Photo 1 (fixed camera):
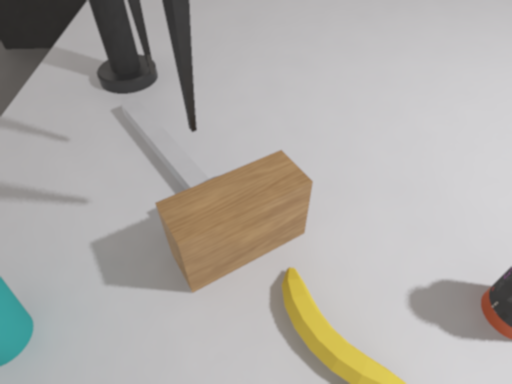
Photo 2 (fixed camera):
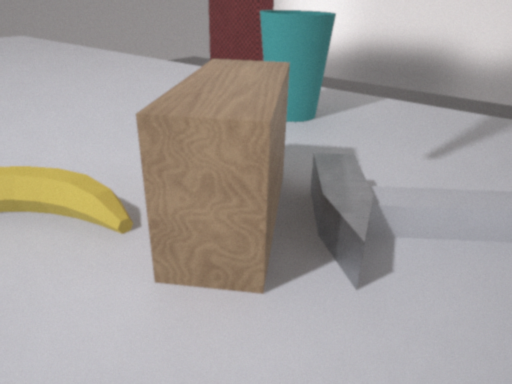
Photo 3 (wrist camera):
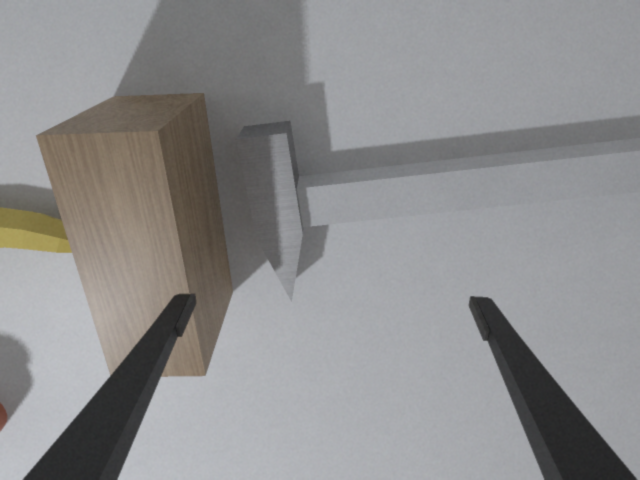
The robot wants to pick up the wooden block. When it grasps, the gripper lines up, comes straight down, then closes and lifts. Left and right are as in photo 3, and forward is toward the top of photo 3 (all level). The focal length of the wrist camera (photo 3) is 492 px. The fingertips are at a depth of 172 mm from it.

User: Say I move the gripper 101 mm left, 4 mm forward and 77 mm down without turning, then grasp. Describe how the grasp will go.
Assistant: It's held firmly, and lifts cleanly.

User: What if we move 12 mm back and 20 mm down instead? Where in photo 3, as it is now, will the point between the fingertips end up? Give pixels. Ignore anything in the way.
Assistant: (331, 295)

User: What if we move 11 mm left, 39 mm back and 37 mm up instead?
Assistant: (294, 464)

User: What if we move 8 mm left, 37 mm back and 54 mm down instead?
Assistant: (314, 298)

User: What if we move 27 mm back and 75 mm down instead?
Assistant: (331, 260)

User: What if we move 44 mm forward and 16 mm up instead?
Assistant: (333, 199)

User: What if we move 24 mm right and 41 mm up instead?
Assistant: (419, 386)

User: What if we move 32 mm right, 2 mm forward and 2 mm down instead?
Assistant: (422, 293)

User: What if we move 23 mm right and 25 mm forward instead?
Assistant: (404, 235)
